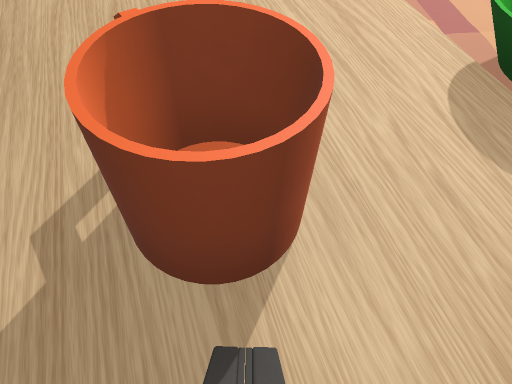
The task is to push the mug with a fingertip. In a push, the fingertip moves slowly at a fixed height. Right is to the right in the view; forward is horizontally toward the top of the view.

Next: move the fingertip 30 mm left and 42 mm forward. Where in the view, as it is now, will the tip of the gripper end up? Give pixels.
[175, 253]

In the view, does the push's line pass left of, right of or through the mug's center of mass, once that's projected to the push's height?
Left of it

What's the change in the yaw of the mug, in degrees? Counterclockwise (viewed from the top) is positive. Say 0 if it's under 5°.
-10
